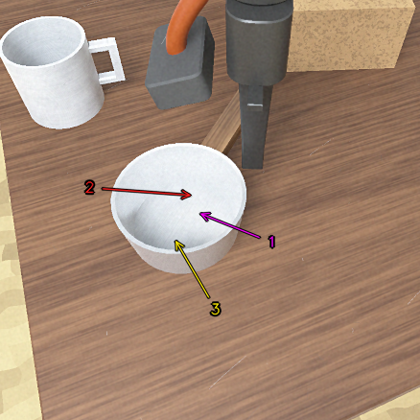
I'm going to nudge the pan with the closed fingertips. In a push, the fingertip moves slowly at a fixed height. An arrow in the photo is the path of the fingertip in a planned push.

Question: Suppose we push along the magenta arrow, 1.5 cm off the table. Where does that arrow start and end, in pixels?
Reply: From (259, 237) to (201, 214)

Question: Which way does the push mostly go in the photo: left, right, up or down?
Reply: left

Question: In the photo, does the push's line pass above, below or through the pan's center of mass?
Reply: Through it

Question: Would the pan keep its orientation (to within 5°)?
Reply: Yes
